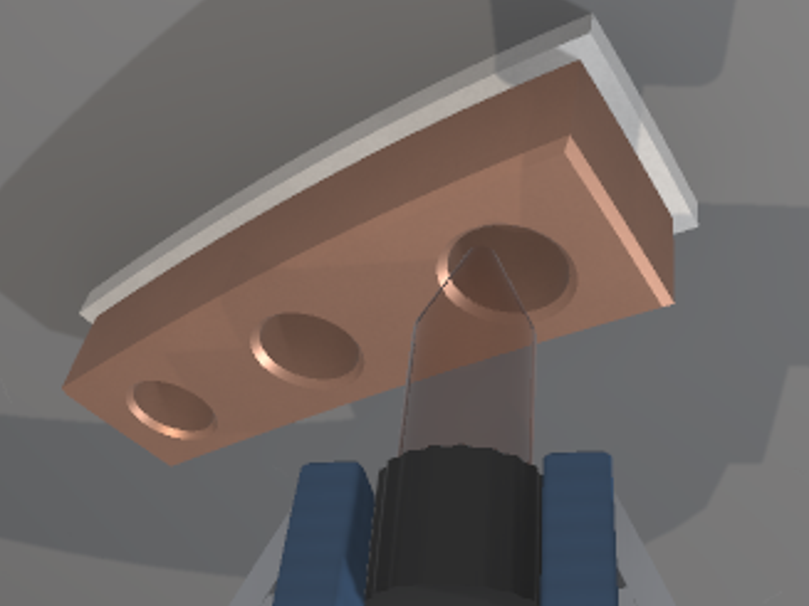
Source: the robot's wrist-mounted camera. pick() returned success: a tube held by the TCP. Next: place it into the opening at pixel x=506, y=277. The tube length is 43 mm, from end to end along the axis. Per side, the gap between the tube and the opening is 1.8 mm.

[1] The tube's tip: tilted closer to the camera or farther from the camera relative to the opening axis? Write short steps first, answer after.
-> If it were straight, the tube would be seen about 44° from end-on
It's seen about 47° from end-on
Its back end leans 47 - 44 = 3° farther from the camera, so its tip points closer to the camera
Answer: closer

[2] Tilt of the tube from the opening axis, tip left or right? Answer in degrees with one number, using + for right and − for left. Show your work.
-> Tip at [481, 255]
30 mm back along its center line: [463, 486]
If it were straight, that would be at [438, 476]
The difference has a component of 25.9 px right
At about 10.46 px/mm, that's 25.9 / 10.46 = 2.5 mm
Its back end leans asin(2.5 / 30) = 5° that way, so its tip points left
Answer: -5

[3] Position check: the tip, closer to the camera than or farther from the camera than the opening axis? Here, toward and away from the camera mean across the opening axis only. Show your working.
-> Tip at [481, 255], opening at [506, 277]
Gap along the axis ≈ 10.4 mm
Pushed straight in, it lands at [493, 200]
Its miss has a component of 73.6 px closer to the camera
Scale that way ≈ 5.54 px/mm
Offset = 73.6 / 5.54 = 13.3 mm
Answer: closer

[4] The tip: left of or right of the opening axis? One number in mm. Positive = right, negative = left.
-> -3.6

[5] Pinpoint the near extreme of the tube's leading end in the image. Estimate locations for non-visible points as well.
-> [483, 246]
